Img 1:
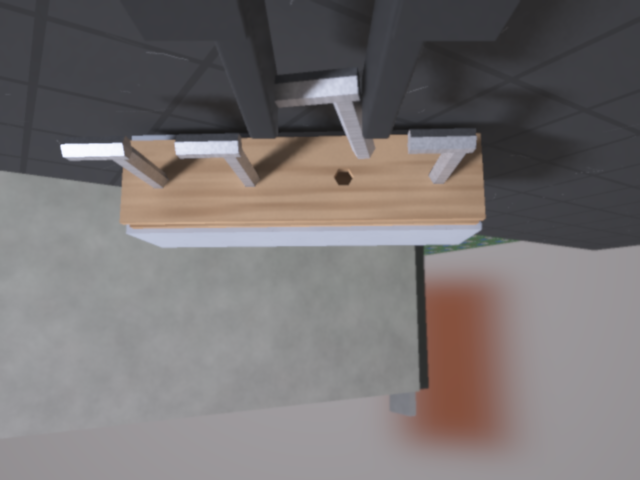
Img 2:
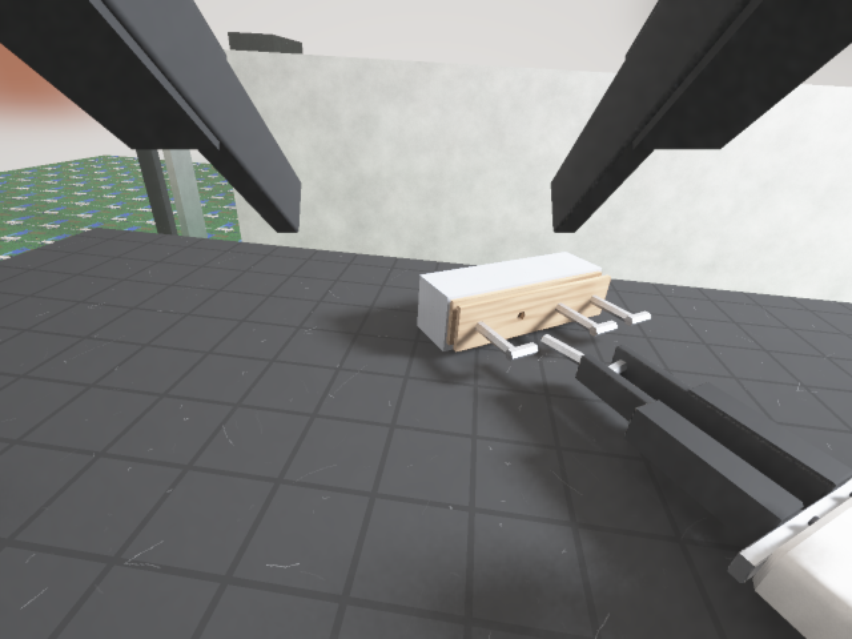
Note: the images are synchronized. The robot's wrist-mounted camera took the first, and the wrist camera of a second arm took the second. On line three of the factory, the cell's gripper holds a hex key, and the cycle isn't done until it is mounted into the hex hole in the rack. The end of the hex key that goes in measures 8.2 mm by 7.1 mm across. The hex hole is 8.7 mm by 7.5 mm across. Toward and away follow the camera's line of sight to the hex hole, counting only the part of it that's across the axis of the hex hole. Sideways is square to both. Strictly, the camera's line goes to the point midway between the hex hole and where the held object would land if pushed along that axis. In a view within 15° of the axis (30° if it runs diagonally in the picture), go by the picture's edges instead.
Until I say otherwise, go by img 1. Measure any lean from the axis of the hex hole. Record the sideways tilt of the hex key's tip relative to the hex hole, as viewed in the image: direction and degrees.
Right, 9°
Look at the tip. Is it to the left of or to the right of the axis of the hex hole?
Right
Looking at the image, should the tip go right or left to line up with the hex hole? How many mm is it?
Left, 7.4 mm
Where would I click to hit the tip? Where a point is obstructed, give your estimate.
[364, 149]
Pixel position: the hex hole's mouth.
[343, 176]
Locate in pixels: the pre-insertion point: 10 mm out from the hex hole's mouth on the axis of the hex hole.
[343, 169]
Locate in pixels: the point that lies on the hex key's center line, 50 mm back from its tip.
[342, 85]
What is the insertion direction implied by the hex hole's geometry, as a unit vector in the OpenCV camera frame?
[0.05, 0.16, 0.99]
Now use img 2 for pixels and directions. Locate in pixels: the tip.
[543, 338]
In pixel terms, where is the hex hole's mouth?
[521, 316]
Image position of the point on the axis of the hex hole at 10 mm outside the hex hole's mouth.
[529, 321]
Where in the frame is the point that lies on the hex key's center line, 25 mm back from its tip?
[573, 355]
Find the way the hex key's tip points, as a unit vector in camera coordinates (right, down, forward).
[-0.60, -0.41, 0.69]
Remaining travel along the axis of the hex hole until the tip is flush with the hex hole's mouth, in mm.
33.9 mm
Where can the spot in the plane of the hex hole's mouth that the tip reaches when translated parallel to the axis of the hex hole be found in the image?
[513, 317]
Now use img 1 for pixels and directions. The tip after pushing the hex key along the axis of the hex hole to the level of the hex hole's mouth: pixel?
[360, 176]
